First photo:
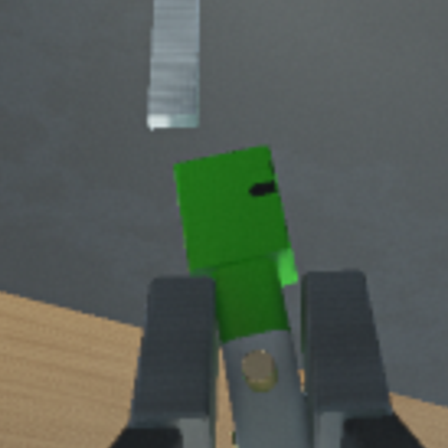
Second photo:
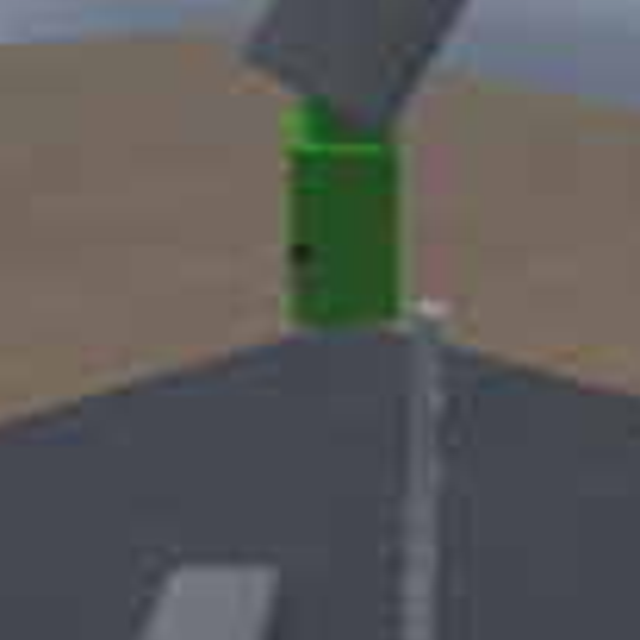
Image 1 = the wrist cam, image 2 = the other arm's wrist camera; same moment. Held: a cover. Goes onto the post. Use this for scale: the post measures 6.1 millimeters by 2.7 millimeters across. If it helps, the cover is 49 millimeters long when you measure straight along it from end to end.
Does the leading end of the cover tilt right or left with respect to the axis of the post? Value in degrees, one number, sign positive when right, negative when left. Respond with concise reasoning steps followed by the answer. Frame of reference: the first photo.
Leading end at (226, 171)
30 mm back along its center line: (263, 377)
If it were straight, that would be at (226, 379)
The difference has a component of 37.1 px right
At about 8.46 px/mm, that's 37.1 / 8.46 = 4.4 mm
Its back end leans asin(4.4 / 30) = 8° that way, so its leading end points left
So: -8
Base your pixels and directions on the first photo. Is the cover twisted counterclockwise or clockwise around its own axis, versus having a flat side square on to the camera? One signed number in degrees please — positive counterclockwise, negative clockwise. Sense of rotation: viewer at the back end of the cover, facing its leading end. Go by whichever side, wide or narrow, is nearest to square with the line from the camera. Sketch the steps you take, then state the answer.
Across its leading end, its midline runs from (179, 181) to (272, 161)
Square to the camera, that would run from (178, 180) to (273, 163)
So it's rolled about 3° counterclockwise
So: 3
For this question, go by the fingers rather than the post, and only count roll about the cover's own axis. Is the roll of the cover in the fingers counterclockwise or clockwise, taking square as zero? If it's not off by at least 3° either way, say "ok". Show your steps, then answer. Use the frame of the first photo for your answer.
Across its leading end, its midline runs from (179, 181) to (272, 161)
Square in the fingers, that would run from (178, 178) to (273, 164)
So it's rolled about 6° counterclockwise
So: Counterclockwise
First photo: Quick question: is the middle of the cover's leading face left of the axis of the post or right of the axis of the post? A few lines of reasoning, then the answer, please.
Leading end at (226, 171), post at (172, 121)
Gap along the axis ≈ 2.7 mm
Pushed straight on, it lands at (226, 155)
Its miss has a component of 53.7 px right
Scale that way ≈ 7.55 px/mm
Offset = 53.7 / 7.55 = 7.1 mm
So: Right
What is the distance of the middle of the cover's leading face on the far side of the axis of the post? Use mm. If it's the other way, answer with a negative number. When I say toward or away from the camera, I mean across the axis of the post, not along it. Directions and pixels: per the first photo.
7.3
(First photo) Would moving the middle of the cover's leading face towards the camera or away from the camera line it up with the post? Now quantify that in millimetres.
Towards, 7.3 mm
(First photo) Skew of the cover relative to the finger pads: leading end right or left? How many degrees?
Left, 8°
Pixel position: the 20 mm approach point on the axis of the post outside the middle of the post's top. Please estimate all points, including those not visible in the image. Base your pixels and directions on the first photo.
(167, 254)
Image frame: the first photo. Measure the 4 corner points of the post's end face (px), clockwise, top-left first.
(147, 115), (195, 114), (197, 127), (150, 128)
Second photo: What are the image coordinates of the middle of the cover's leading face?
(342, 296)
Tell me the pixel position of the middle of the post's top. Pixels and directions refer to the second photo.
(429, 308)
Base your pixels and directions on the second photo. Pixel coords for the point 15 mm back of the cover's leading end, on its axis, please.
(340, 141)
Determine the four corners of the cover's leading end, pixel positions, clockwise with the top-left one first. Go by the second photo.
(289, 269), (390, 268), (399, 324), (290, 327)
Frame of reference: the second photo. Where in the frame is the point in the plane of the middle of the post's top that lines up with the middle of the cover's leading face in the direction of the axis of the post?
(342, 324)
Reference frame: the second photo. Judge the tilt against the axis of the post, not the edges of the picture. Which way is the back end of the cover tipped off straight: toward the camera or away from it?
The back end is tipped toward the camera.
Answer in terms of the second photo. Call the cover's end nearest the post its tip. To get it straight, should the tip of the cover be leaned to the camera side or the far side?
Lean it 8° to the camera side.
